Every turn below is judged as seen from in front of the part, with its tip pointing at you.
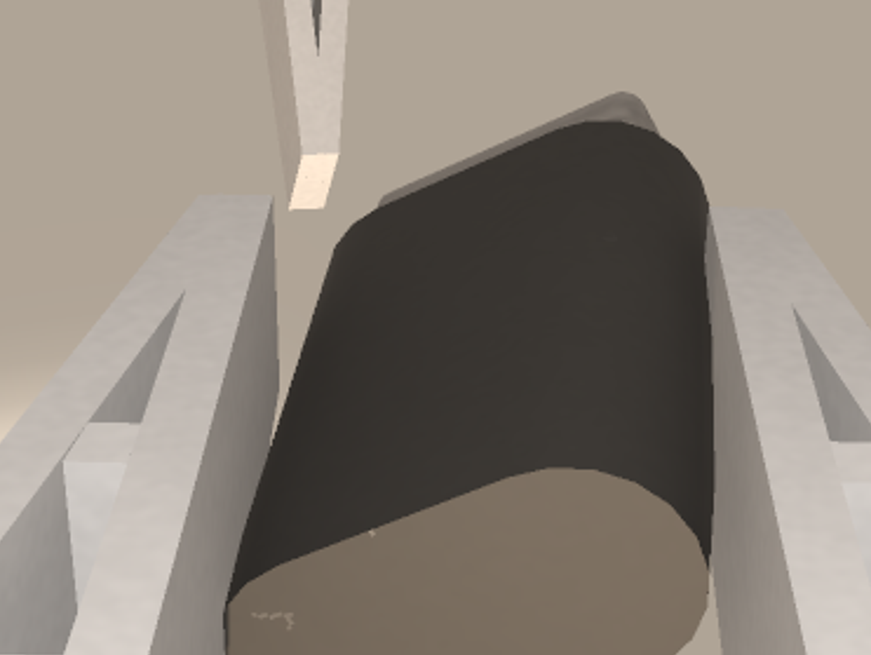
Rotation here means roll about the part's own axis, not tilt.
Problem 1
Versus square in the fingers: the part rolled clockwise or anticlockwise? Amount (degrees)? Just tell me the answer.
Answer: 29° clockwise
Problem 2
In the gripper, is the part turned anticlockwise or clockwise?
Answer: clockwise
